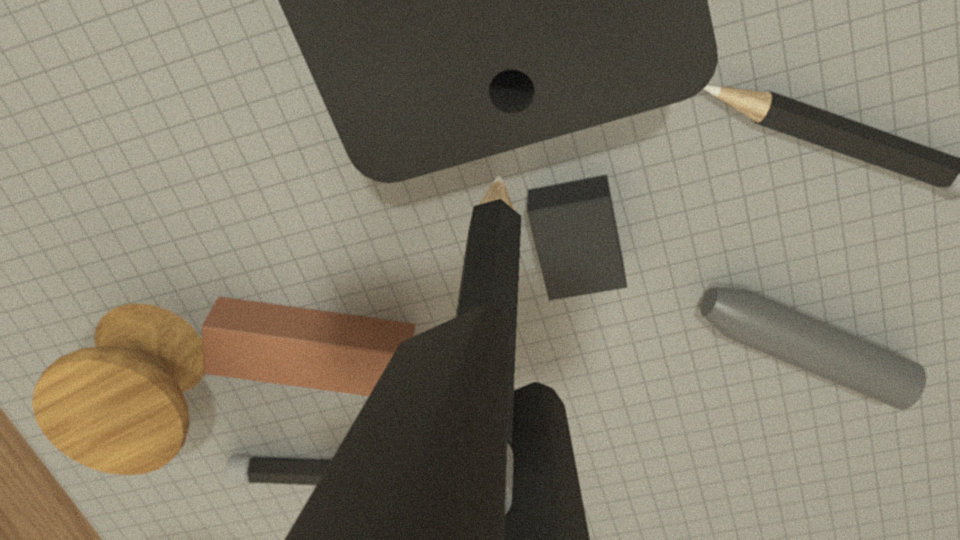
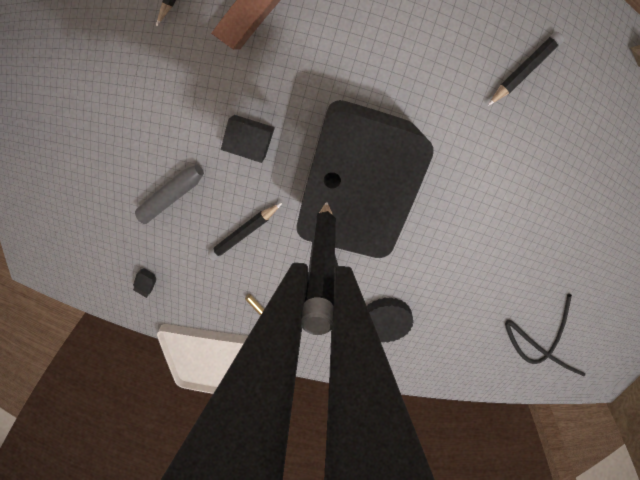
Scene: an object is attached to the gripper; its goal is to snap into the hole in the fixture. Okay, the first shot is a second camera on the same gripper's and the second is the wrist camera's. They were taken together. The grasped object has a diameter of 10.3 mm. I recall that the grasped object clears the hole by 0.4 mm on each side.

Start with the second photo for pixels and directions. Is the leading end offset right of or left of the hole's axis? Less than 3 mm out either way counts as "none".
none
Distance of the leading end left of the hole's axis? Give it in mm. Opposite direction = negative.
2.4
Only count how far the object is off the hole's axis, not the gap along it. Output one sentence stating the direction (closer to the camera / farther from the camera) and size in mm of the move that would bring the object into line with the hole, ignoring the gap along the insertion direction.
Move it 2.9 mm farther from the camera.
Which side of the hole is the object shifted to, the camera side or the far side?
The camera side, 2.9 mm.
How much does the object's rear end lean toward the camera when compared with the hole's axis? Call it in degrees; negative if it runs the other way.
0
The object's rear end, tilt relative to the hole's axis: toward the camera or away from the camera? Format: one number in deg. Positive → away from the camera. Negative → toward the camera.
0
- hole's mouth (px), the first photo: (511, 91)
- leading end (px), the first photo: (499, 178)
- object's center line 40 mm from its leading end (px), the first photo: (488, 285)
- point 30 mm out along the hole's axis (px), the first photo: (507, 142)
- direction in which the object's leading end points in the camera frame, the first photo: [0.06, -0.52, 0.85]
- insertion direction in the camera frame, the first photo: [0.06, -0.52, 0.85]
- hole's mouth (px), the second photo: (332, 180)
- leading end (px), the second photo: (326, 203)
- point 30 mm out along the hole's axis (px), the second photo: (331, 200)
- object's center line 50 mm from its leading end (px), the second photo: (322, 257)
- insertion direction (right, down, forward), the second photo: [0.05, -0.52, 0.85]
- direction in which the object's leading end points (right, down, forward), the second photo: [0.05, -0.52, 0.85]
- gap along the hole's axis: 39.9 mm
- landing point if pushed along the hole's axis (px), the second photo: (328, 176)
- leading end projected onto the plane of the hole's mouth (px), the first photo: (506, 105)
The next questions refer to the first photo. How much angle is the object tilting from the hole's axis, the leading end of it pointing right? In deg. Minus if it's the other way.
0
